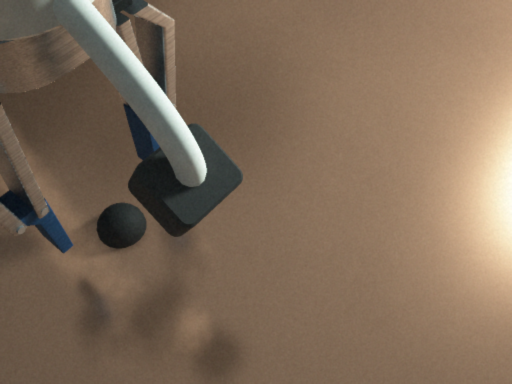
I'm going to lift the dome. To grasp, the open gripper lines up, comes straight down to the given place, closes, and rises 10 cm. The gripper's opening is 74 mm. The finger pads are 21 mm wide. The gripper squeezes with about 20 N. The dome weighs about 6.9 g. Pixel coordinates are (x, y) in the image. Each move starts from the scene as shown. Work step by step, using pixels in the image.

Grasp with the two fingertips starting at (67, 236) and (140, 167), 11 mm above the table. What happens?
Way in: clear.
The fingers overlap it by 5 mm from their tips.
They meet a corner or a slope.
That's too steep for friction to hold.
Answer: It slips out as the fingers close.

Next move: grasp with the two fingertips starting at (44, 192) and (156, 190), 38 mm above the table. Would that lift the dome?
Way in: clear.
Between the pads: nothing. They close 20 mm short of it.
Answer: No
